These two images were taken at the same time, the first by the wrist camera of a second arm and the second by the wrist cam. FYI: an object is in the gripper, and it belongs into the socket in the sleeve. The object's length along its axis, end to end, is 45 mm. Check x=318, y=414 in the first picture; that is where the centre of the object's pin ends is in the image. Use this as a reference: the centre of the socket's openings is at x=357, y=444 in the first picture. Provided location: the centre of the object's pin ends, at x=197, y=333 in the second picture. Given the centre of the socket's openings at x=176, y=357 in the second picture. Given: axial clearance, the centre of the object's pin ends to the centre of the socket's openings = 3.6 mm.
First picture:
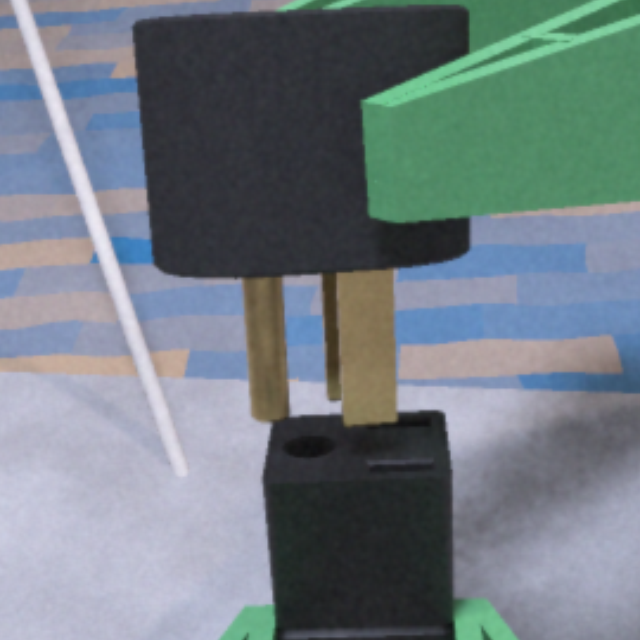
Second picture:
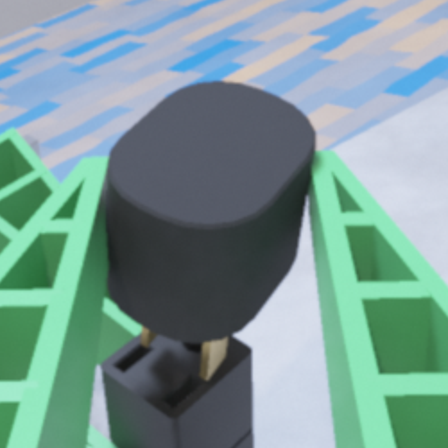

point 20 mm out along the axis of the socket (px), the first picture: x=349, y=285
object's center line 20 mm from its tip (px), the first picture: x=310, y=248
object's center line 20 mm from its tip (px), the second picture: x=204, y=257
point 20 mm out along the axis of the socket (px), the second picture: x=170, y=275
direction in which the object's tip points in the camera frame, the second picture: [-0.06, 0.80, 0.59]
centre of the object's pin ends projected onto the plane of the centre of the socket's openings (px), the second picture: x=198, y=347
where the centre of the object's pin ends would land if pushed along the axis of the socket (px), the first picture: x=320, y=442
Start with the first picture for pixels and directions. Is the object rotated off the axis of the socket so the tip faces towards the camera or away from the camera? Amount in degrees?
8° towards
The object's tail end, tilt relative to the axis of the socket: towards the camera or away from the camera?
away
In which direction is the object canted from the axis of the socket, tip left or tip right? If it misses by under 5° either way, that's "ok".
ok
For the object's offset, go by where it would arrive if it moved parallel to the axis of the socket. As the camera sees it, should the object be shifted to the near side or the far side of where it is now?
the near side
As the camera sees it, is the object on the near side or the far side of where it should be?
the far side
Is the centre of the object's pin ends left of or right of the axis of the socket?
left
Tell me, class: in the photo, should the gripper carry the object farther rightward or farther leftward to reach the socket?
It should carry it farther rightward.
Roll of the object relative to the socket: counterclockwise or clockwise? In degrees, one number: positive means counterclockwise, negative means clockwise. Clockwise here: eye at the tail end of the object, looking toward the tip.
+11
